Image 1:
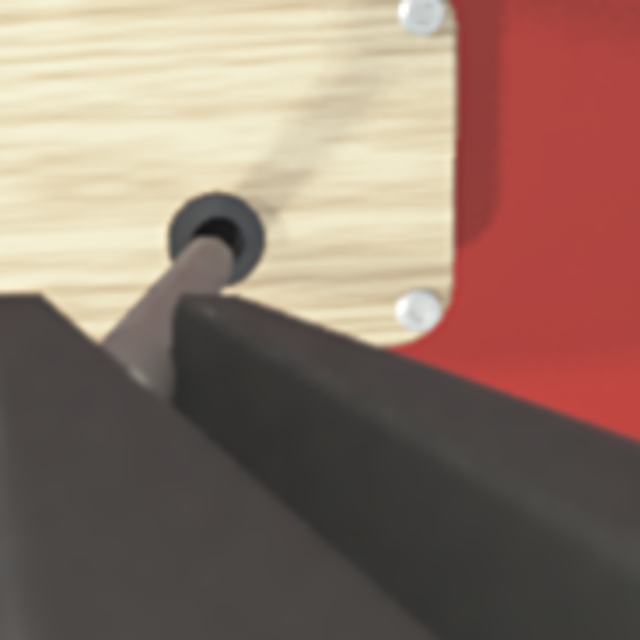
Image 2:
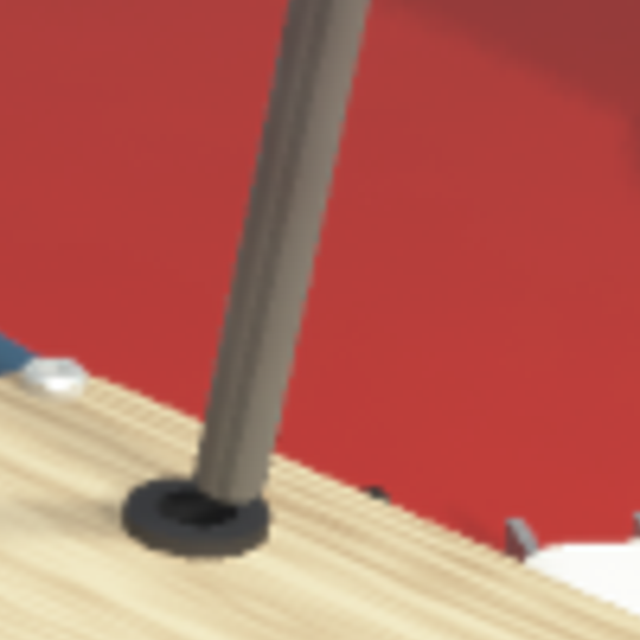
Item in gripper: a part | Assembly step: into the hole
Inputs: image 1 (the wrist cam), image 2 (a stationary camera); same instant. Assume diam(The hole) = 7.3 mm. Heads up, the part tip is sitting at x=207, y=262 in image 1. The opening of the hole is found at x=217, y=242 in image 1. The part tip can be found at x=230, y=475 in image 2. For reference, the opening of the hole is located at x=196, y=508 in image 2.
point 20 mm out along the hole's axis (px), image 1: x=261, y=288
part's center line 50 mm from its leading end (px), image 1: x=181, y=302
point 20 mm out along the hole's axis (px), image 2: x=211, y=304
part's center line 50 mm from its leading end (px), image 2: x=313, y=73
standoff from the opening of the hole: 0.4 cm
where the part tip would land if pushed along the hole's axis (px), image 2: x=227, y=512
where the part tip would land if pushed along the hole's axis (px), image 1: x=200, y=254
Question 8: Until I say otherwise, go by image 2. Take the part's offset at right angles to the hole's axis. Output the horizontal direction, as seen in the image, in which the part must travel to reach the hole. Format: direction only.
left
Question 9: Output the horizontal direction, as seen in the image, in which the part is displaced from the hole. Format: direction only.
right
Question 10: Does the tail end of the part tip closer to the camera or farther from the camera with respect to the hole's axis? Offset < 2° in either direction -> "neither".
closer
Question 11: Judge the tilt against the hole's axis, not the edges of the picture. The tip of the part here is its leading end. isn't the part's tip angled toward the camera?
no
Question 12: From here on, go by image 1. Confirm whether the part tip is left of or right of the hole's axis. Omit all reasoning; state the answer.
left
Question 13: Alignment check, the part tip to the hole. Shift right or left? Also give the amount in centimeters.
right, 0.2 cm
